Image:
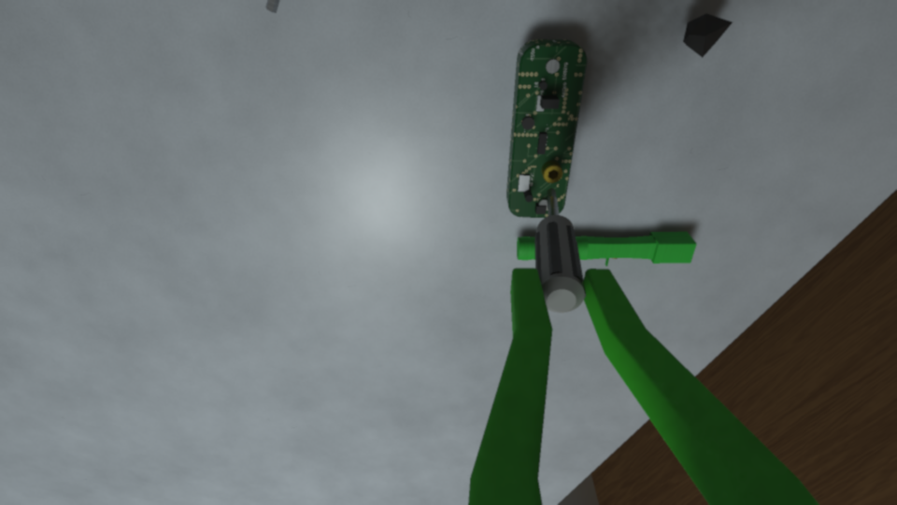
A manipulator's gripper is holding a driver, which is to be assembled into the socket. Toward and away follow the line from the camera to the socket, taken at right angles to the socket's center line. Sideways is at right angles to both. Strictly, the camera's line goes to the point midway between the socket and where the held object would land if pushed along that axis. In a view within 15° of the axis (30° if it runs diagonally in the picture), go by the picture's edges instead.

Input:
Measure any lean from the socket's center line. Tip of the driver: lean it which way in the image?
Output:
Left
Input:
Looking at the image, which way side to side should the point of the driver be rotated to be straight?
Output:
Left
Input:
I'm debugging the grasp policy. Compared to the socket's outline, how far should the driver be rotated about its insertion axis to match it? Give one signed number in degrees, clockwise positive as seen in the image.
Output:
12°
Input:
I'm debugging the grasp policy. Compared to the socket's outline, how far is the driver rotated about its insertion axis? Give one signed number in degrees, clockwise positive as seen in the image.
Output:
-12°
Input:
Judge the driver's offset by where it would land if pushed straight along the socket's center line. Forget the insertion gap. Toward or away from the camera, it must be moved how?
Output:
Toward the camera
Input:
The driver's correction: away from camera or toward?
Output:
Toward the camera.
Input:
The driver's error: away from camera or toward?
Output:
Away from the camera.
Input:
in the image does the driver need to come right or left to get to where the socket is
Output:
right
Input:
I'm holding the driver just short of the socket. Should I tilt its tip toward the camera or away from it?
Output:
Toward the camera.
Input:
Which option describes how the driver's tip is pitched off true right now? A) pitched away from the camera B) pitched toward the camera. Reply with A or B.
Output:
A
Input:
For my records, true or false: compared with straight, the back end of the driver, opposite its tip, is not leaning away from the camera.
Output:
True
